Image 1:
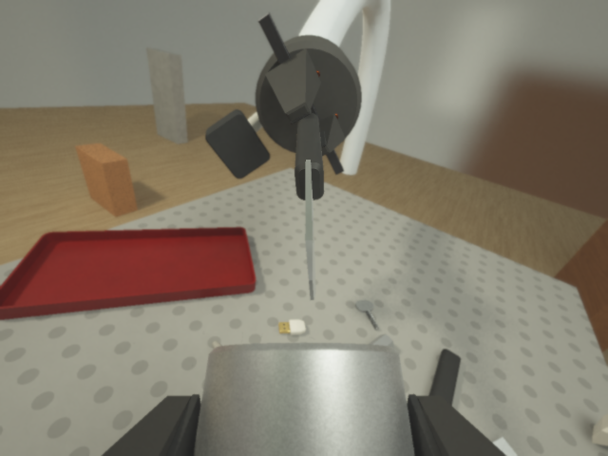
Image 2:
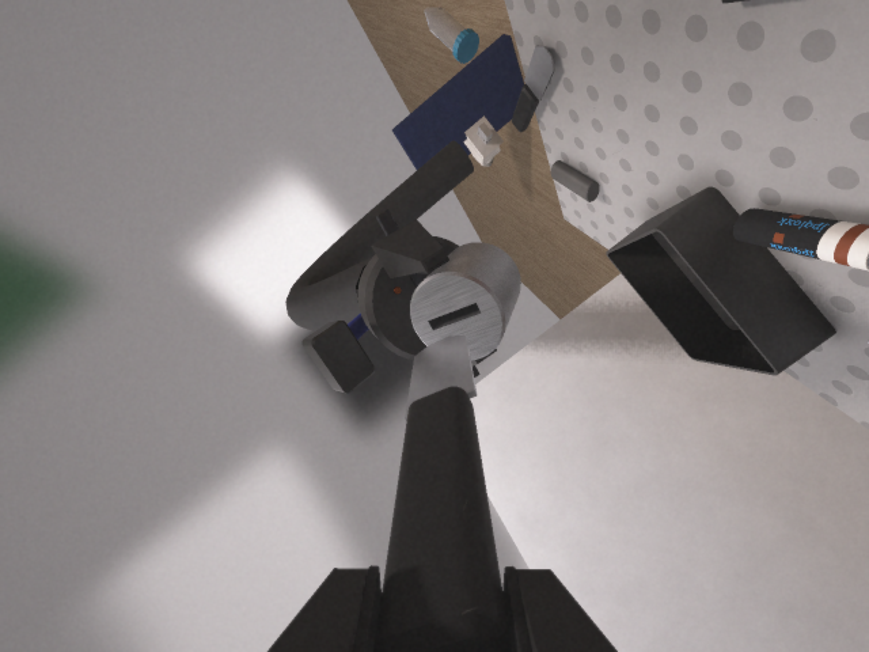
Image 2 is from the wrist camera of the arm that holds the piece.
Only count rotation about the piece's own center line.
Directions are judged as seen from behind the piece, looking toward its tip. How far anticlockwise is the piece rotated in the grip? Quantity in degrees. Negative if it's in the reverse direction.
24

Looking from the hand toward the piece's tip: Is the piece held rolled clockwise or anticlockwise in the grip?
anticlockwise

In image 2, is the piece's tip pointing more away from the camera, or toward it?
away
